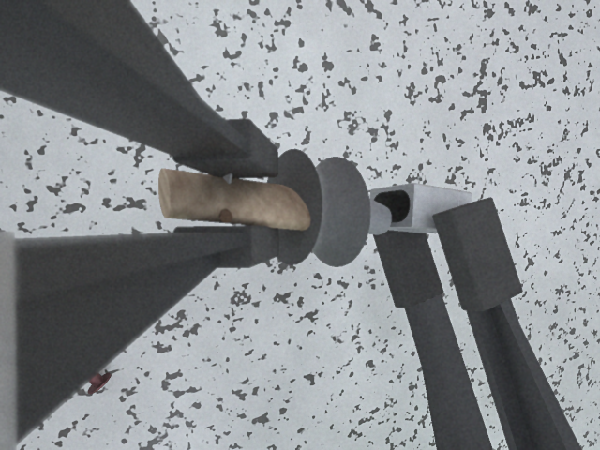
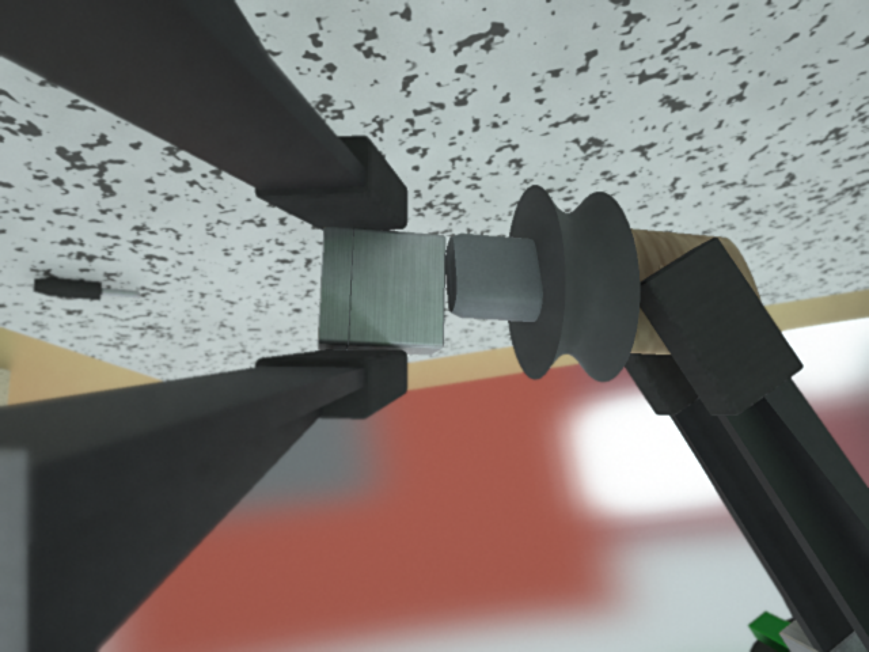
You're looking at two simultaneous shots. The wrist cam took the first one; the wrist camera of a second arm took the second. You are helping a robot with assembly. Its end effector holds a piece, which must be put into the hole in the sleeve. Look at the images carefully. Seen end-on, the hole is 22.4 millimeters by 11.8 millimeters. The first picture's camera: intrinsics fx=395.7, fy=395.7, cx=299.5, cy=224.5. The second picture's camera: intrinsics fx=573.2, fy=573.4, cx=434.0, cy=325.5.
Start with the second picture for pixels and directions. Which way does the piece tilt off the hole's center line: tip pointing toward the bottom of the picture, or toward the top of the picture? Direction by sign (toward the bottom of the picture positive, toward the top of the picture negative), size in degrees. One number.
0
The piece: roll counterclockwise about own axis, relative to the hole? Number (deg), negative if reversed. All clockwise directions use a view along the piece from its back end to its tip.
-20
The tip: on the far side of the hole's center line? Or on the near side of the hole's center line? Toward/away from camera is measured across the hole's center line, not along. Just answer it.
near side
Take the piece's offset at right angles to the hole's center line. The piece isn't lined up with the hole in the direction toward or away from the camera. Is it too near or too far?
Too near
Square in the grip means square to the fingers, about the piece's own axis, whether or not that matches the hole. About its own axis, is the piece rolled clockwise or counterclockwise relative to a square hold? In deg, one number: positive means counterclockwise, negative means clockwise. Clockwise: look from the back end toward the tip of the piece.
-20
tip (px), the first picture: x=376, y=215
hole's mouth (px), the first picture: x=389, y=206
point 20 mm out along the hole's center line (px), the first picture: x=343, y=200
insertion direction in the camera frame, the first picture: [0.90, 0.08, 0.43]
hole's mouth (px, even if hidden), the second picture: x=438, y=297
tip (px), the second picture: x=450, y=274
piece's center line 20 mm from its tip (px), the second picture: x=531, y=279
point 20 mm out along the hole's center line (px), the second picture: x=518, y=302
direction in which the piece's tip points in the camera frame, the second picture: [-0.98, -0.05, -0.19]
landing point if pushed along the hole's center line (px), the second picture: x=441, y=273
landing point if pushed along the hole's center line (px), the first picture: x=380, y=216
